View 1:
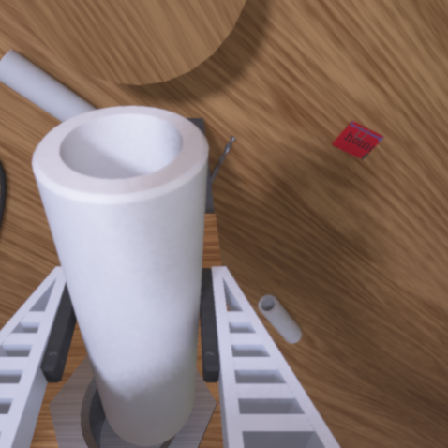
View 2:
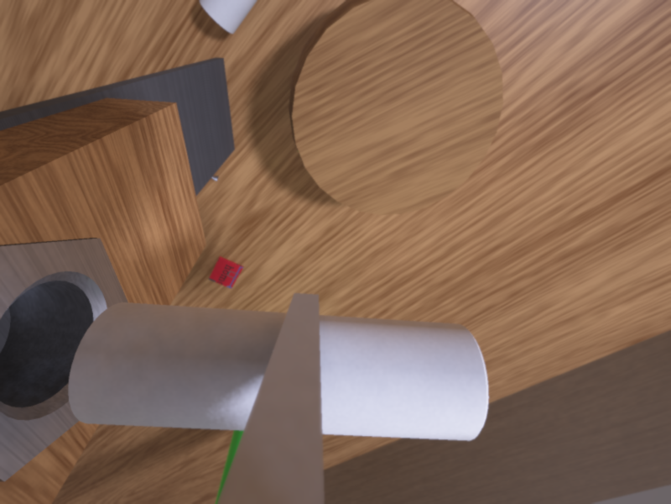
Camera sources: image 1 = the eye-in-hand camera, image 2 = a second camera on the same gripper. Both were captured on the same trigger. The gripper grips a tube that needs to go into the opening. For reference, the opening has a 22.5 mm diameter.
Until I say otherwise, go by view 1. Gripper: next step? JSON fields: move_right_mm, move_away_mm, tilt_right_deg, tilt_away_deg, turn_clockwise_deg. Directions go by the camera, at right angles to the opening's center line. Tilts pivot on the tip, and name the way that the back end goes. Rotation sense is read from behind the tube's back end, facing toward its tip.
{"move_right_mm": -4.7, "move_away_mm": 1.6, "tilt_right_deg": -1, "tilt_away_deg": 1, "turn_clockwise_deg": 0}
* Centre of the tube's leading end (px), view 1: (149,389)
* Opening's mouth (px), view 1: (132,403)
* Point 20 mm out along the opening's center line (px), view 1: (123,365)
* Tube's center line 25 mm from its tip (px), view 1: (143,334)
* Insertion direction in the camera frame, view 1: [0.03, 0.82, 0.57]
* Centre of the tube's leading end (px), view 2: (113,359)
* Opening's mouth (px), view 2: (59,340)
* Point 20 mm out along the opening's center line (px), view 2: (168,344)
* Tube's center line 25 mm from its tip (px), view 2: (241,366)
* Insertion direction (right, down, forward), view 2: [-1.00, -0.05, -0.04]
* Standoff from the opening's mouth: 8.2 mm
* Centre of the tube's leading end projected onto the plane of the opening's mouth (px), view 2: (70,357)
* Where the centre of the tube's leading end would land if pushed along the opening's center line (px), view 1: (151,404)
